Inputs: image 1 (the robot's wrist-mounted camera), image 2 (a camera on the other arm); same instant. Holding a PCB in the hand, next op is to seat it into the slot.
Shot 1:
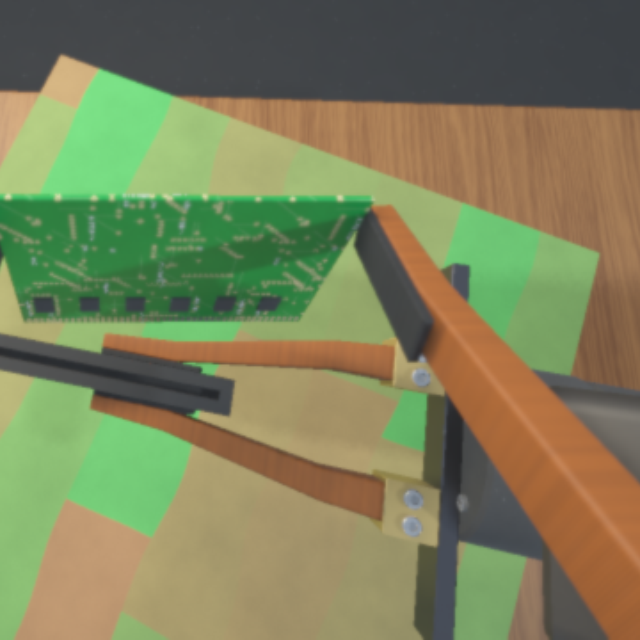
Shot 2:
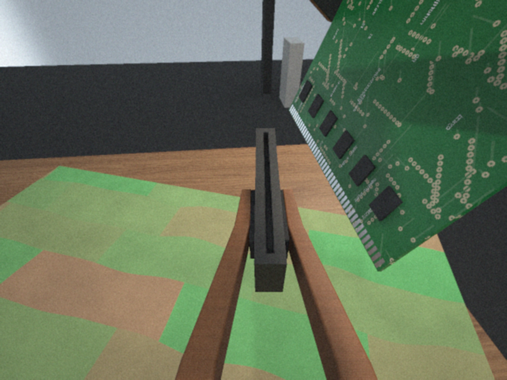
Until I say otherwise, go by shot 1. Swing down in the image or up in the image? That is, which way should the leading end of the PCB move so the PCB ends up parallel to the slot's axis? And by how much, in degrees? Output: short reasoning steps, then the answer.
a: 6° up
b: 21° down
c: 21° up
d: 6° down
Leading end at [163, 320]
50 mm back along its center line: [176, 237]
If it were straight, that would be at [169, 306]
The difference has a component of 71.5 px up in the image
At about 3.93 px/mm, that's 71.5 / 3.93 = 18.2 mm
Its rear end leans asin(18.2 / 50) = 21° that way, so its leading end points down in the image
Answer: c
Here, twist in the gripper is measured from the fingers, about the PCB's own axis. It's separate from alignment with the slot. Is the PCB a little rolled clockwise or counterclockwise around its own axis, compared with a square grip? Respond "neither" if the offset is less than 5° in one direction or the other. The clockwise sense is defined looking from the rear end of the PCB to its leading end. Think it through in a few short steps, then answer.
Across its leading end, its midline runs from [31, 321] to [291, 319]
Square in the fingers, that would run from [31, 317] to [292, 322]
So it's rolled about 1° counterclockwise
Answer: neither
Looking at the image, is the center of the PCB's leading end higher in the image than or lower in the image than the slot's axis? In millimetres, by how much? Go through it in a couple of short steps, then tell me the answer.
Leading end at [163, 320], slot at [94, 370]
Gap along the axis ≈ 24.5 mm
Pushed straight in, it lands at [160, 324]
Its miss has a component of 46.3 px up in the image
Scale that way ≈ 2.76 px/mm
Offset = 46.3 / 2.76 = 16.8 mm
Answer: higher, 16.8 mm
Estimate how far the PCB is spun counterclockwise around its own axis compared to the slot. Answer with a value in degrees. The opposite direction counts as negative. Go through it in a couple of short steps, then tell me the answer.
Across its leading end, its midline runs from [31, 321] to [291, 319]
Matched to the slot, that would run from [36, 296] to [293, 344]
So it's rolled about 12° counterclockwise
Answer: 12
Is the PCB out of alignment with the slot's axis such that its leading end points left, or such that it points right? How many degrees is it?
left, 3°
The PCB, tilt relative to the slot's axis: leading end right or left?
left
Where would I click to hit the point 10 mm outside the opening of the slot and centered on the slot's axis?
[91, 371]
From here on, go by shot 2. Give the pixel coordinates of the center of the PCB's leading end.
[321, 166]
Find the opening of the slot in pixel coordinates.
[267, 177]
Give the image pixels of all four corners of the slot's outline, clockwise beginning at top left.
[263, 132], [267, 132], [273, 250], [266, 250]
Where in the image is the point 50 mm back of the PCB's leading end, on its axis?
[414, 34]
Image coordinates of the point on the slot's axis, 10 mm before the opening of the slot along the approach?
[267, 163]
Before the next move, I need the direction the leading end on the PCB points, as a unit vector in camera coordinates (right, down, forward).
[-0.35, 0.68, 0.64]
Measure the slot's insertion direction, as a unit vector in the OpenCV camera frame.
[0.02, 0.71, 0.70]
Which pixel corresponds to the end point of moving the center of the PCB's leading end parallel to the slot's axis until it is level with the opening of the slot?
[312, 206]
